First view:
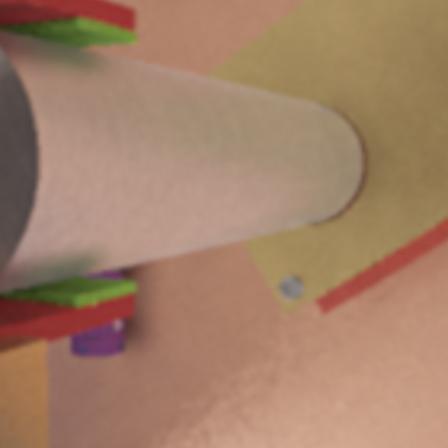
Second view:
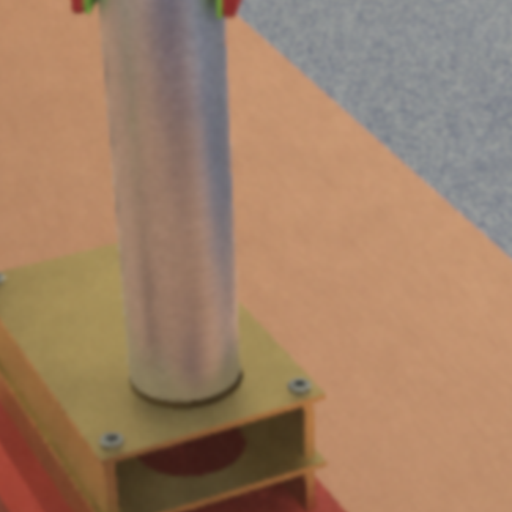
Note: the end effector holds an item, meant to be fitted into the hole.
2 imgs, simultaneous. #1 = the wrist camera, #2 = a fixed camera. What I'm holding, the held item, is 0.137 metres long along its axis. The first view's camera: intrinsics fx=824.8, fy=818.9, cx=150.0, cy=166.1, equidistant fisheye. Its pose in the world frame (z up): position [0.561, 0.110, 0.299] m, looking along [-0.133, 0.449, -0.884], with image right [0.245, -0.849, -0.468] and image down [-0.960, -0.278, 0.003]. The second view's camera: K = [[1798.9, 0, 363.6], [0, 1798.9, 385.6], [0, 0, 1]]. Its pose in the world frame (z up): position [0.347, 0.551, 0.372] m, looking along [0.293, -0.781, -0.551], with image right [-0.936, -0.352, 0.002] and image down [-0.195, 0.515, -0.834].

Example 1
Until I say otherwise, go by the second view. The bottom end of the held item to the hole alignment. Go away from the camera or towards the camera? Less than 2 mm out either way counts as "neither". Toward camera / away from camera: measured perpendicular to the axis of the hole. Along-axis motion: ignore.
neither

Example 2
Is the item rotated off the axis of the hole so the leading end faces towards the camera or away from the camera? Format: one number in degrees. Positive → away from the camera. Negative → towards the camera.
0
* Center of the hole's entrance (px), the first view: [306, 164]
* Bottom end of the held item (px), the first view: [304, 163]
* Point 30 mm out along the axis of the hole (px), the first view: [267, 164]
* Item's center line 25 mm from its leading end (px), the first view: [271, 162]
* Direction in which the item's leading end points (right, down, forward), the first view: [0.47, 0.00, 0.88]
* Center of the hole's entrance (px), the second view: [186, 377]
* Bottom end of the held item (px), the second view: [184, 370]
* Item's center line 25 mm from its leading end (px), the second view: [179, 293]
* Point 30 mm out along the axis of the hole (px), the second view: [180, 285]
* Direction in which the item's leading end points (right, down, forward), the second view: [0.00, 0.84, 0.55]
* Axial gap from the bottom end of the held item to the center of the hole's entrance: 2.3 mm
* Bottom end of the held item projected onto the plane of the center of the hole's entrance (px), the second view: [185, 377]
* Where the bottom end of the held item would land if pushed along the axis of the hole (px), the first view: [306, 163]
